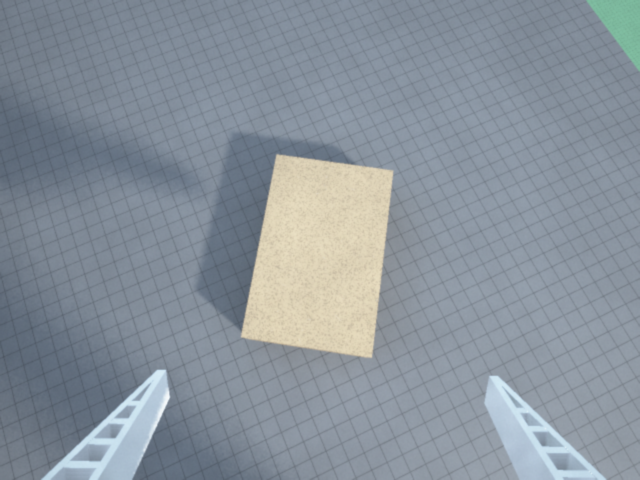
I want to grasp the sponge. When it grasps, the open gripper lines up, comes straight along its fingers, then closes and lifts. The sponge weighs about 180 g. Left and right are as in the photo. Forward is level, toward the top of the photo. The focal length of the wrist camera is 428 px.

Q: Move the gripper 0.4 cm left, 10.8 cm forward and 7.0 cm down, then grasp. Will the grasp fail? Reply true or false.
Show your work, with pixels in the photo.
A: Open fingertips: (222, 170) and (411, 173)
Their height above the table: 4.6 cm
Way in: clear.
Between the pads: nothing. They close 1.5 cm short of it.
Answer: true
